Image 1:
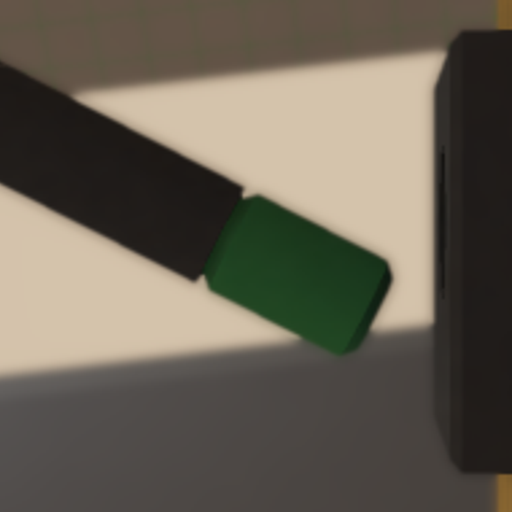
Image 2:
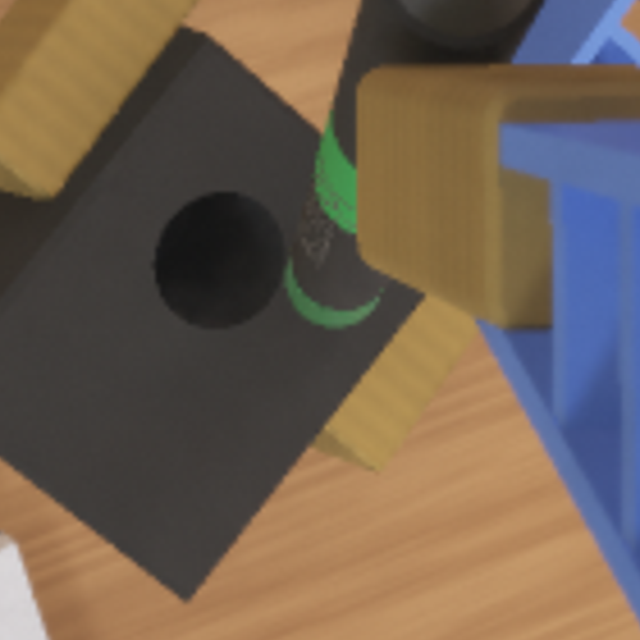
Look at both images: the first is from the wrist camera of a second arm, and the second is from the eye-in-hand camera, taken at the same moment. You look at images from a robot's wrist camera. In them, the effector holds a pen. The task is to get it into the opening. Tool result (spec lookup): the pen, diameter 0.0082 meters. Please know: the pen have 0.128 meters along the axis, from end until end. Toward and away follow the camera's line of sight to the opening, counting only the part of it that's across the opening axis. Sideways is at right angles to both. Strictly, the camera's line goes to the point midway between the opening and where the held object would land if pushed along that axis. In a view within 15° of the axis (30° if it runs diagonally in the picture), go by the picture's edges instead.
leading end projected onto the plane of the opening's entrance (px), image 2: [311, 266]
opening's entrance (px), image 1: [442, 222]

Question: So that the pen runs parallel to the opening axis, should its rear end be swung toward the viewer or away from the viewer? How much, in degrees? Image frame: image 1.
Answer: away, 3.5°

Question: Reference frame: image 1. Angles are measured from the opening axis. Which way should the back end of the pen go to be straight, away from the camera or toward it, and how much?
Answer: Away from the camera, 3.5 degrees.
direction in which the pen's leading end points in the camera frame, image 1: [0.89, 0.46, 0.05]
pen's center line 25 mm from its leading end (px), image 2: [350, 238]
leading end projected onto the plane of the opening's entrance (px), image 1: [444, 314]
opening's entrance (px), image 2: [220, 260]
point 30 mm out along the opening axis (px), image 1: [50, 222]
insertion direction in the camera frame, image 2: [-0.34, -0.11, 0.93]

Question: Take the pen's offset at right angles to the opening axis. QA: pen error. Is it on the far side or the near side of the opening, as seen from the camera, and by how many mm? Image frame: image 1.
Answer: Near side, 5 mm

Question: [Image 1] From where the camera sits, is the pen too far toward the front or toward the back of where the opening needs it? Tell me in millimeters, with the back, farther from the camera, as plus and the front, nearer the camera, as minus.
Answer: -5 mm
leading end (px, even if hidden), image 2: [333, 279]
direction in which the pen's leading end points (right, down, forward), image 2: [-0.01, 0.22, 0.97]
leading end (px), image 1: [375, 314]
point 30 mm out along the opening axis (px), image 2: [358, 342]

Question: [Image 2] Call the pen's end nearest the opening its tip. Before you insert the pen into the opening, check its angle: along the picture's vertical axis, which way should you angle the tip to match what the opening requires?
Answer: Up

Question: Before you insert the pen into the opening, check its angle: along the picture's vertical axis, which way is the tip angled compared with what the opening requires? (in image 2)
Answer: Down
